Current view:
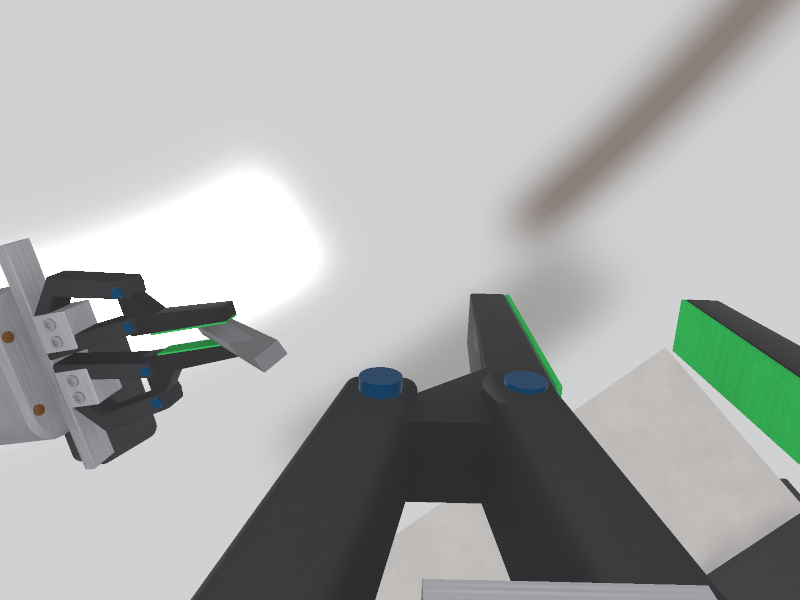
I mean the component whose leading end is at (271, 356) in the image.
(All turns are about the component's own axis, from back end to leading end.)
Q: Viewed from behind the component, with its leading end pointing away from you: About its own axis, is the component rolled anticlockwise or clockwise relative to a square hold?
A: Clockwise
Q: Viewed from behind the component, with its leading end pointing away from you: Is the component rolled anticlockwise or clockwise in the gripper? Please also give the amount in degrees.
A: Clockwise, 19°
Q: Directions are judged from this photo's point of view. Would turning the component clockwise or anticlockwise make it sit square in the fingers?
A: Clockwise
